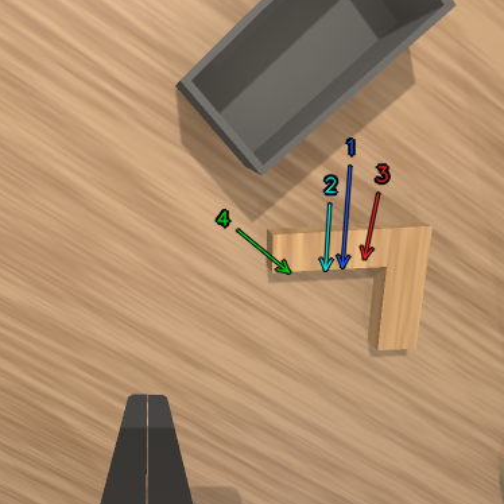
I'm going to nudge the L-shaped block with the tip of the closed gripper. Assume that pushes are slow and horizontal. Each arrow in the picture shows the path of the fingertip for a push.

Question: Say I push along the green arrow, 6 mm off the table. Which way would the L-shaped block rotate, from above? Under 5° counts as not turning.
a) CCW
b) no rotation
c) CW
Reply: a
